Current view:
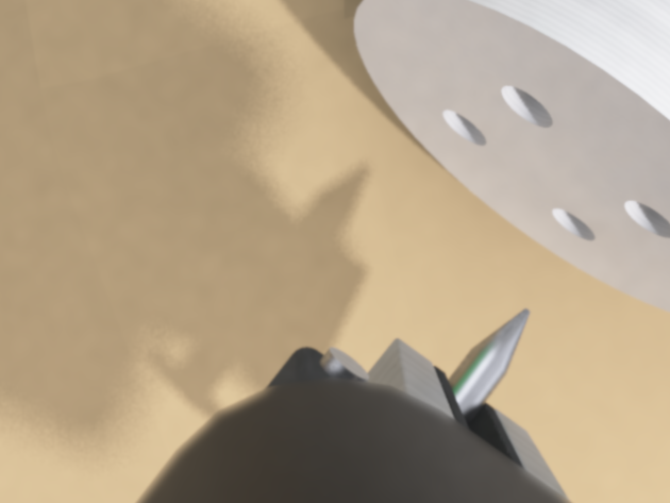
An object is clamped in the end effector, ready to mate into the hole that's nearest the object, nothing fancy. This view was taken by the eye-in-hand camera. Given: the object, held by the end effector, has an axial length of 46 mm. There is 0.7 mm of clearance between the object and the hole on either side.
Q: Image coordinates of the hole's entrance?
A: (573, 224)

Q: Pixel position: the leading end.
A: (527, 310)

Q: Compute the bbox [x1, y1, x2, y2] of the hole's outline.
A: [552, 208, 595, 240]

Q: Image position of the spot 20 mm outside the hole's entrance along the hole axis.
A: (491, 338)

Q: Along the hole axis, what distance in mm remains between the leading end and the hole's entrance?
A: 15 mm

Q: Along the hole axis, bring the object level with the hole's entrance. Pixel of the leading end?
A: (590, 223)

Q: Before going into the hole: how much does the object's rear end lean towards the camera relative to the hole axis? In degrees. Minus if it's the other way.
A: +1.5

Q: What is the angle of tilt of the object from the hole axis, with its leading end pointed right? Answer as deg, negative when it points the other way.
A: +1.3

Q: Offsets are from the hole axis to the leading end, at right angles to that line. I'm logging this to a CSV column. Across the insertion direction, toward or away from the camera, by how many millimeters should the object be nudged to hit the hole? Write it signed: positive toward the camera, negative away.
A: -5
